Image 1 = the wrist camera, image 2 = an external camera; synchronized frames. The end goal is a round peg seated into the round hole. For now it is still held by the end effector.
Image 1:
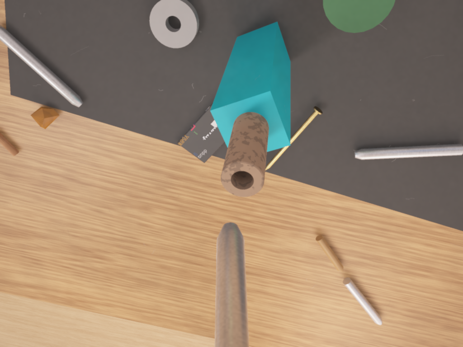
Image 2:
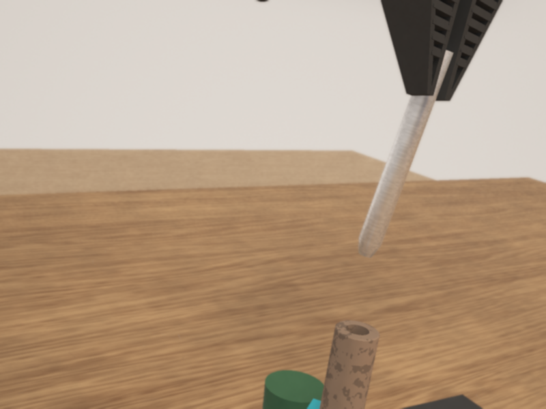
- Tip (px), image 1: (230, 227)
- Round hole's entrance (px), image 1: (242, 180)
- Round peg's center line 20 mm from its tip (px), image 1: (231, 281)
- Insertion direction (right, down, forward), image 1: [0.12, -0.57, 0.81]
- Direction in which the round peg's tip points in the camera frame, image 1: [-0.01, -0.66, 0.75]
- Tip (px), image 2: (365, 254)
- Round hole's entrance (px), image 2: (357, 329)
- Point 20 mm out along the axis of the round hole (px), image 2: (367, 280)
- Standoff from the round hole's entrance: 29.3 mm
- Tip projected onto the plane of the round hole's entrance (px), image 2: (350, 327)
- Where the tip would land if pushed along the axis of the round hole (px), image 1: (239, 174)
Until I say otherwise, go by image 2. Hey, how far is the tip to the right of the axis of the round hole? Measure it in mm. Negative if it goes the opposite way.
-2.7
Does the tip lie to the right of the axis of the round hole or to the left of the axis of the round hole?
Left
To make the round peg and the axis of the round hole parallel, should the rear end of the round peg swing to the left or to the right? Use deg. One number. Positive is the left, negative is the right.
9
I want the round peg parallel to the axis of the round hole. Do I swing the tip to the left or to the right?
Right
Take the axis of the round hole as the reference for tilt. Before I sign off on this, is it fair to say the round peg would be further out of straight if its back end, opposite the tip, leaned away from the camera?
Yes
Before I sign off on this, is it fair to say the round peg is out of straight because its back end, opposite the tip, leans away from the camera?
Yes
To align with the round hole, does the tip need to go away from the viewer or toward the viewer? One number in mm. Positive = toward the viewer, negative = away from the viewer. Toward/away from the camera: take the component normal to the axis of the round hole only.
0.4
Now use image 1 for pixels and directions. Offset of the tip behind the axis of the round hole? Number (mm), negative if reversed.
-2.4
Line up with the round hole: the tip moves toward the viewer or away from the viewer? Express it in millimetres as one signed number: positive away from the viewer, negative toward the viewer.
2.4
